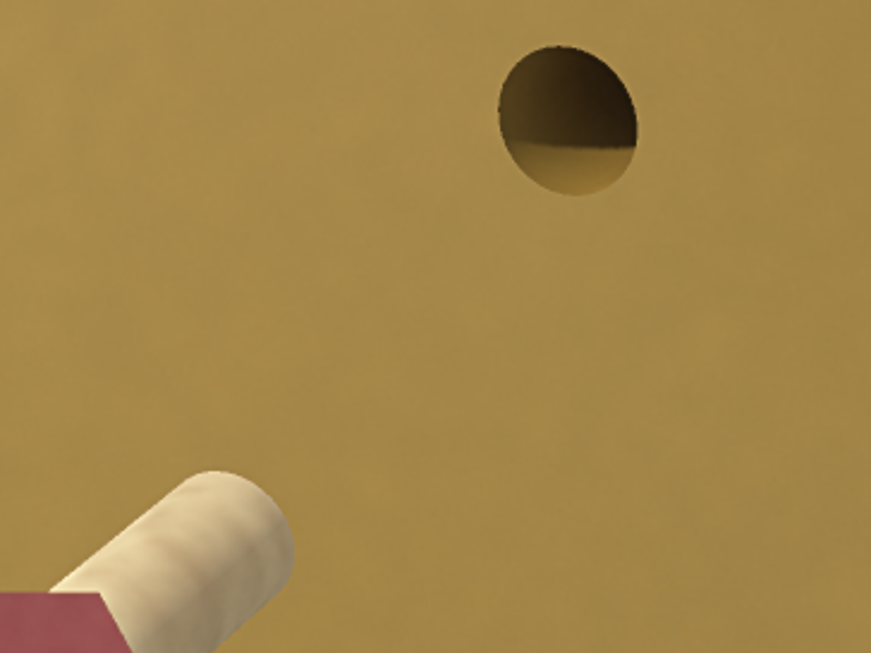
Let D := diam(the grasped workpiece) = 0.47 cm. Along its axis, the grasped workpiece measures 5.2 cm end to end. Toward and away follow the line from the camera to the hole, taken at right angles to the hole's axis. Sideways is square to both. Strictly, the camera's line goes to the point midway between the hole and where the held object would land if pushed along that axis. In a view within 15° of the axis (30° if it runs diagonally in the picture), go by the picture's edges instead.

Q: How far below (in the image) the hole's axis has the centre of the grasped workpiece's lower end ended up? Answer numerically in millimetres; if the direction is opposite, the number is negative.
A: 5.3
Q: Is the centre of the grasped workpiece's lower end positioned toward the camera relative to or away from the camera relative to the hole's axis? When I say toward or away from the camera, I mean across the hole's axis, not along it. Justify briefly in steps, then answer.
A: Leading end at (239, 529), hole at (566, 121)
Gap along the axis ≈ 19.5 mm
Pushed straight in, it lands at (539, 317)
Its miss has a component of 131.7 px away from the camera
Scale that way ≈ 23.69 px/mm
Offset = 131.7 / 23.69 = 5.6 mm
Final answer: Away
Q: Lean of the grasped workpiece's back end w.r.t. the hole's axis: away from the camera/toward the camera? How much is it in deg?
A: Toward, 4°
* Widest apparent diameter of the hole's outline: 155 px
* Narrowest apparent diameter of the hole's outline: 133 px
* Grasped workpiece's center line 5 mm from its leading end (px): (162, 595)
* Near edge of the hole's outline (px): (622, 82)
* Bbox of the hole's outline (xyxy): [498, 46, 637, 195]
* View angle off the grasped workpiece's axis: 39°
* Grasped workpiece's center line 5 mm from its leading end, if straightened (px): (150, 592)
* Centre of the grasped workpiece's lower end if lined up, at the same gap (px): (256, 318)
